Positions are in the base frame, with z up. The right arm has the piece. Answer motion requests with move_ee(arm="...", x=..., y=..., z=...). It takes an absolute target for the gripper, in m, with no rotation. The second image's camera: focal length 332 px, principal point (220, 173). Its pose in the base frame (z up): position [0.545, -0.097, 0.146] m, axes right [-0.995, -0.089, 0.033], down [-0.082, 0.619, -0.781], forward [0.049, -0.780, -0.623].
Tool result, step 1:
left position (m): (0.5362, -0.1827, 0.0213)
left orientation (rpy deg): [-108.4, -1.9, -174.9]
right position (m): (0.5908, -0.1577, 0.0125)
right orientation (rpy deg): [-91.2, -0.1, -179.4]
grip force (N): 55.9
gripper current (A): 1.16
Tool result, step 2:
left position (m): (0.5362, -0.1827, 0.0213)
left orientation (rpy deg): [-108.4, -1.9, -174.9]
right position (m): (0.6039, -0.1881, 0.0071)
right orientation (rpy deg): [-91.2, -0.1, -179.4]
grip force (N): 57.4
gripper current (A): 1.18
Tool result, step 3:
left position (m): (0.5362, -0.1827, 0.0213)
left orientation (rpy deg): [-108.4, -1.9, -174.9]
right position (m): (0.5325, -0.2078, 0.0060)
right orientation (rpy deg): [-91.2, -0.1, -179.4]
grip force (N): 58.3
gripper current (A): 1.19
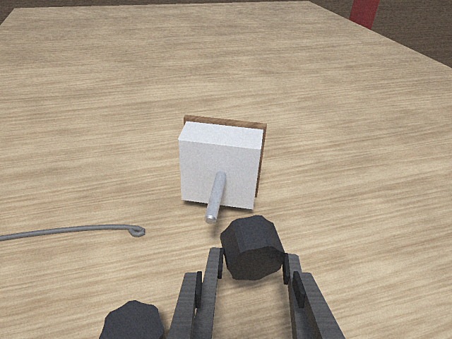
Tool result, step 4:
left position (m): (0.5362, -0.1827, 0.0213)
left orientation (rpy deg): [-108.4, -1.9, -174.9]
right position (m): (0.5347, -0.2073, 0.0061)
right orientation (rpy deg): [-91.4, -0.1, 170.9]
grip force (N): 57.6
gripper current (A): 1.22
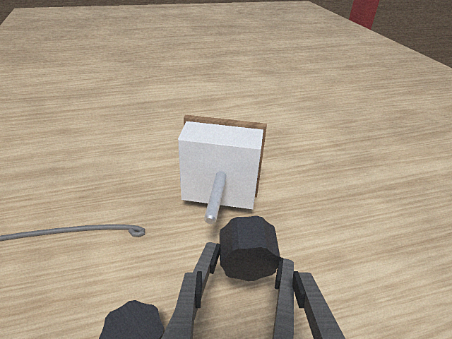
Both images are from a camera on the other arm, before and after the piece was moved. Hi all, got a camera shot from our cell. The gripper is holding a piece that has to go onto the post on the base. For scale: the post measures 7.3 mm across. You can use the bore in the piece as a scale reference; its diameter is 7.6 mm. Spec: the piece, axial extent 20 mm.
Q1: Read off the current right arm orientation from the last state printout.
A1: [-91.4, -0.1, 170.9]

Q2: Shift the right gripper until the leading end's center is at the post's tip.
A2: move_ee(arm="right", x=0.5566, y=-0.2173, z=0.0024)

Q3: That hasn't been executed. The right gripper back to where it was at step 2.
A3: move_ee(arm="right", x=0.6039, y=-0.1881, z=0.0071)

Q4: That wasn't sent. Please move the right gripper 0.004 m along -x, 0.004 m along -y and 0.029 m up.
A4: move_ee(arm="right", x=0.5307, y=-0.2113, z=0.0351)
